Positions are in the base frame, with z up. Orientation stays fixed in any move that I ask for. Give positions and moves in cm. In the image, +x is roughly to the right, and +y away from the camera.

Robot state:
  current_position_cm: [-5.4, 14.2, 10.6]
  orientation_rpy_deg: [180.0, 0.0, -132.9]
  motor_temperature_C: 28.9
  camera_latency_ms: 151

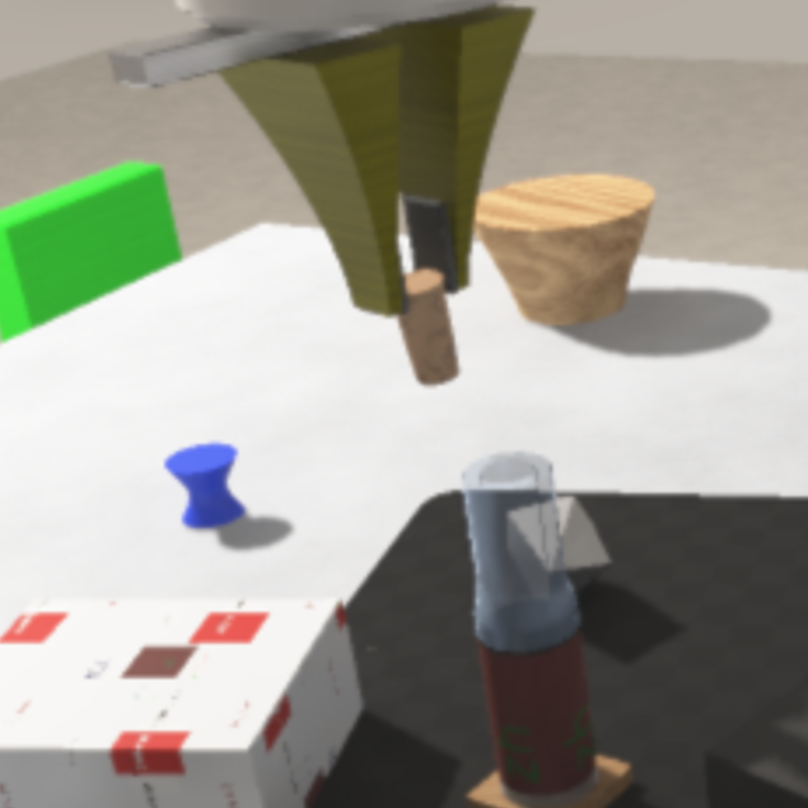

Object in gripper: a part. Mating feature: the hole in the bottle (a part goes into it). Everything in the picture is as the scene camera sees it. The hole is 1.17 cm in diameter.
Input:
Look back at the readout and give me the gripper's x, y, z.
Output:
[-5.4, 14.2, 10.6]

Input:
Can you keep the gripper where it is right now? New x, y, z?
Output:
[-5.4, 14.2, 10.6]

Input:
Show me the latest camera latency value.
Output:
151 ms
